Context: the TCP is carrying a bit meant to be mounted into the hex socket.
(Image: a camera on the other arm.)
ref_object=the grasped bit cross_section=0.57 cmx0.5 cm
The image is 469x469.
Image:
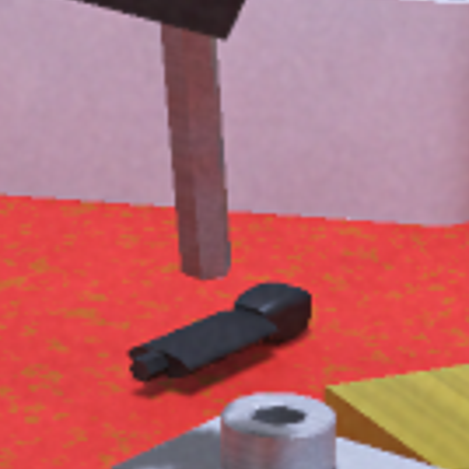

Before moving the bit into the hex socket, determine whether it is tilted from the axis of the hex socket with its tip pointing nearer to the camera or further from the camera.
Further
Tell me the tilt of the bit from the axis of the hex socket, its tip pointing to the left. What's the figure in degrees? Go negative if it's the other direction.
-4
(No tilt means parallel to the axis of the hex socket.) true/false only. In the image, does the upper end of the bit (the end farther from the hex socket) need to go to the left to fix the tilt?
false
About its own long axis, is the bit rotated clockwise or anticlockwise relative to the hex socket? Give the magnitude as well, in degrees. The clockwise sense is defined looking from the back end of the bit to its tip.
Can't tell exactly from this view: somewhere between 14° clockwise and 17° anticlockwise. A closer look or another angle would help.
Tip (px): (206, 271)
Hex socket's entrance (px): (279, 413)
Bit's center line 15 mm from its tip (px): (197, 145)
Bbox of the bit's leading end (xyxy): [181, 260, 231, 282]
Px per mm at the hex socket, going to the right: 9.0
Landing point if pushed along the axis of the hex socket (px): (206, 404)
